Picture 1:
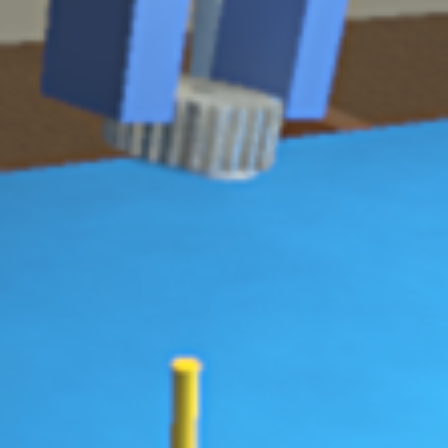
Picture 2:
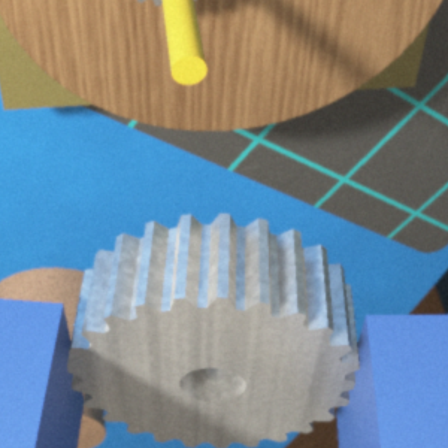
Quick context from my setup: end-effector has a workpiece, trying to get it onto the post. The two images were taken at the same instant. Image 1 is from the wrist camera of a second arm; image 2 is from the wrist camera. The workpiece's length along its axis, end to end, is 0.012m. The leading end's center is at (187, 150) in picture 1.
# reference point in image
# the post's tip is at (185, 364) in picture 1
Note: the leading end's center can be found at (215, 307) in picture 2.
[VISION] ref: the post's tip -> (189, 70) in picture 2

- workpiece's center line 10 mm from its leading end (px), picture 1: (195, 99)
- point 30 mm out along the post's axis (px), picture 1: (190, 237)
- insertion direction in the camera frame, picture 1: [-0.03, 0.84, 0.55]
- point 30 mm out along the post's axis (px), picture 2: (209, 195)
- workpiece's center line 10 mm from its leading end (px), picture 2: (213, 371)
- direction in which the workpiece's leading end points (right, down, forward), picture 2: [0.05, -0.63, 0.77]
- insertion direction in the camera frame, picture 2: [-0.10, -0.65, 0.75]
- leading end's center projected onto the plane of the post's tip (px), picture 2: (183, 83)
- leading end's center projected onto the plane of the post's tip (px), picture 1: (180, 358)
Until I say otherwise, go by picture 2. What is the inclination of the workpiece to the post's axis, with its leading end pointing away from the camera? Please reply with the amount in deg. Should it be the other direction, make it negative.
3
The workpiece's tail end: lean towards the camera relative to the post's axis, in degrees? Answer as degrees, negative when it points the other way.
3
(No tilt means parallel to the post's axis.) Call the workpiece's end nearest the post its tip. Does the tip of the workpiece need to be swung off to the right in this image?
No.
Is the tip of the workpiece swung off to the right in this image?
Yes.
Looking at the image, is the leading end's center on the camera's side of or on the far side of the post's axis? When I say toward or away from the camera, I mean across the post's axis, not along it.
far side
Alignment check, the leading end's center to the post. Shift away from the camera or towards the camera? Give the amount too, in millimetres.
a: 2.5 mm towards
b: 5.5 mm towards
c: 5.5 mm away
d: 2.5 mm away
a
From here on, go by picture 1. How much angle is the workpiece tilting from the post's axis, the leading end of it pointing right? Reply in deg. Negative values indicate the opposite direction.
-7
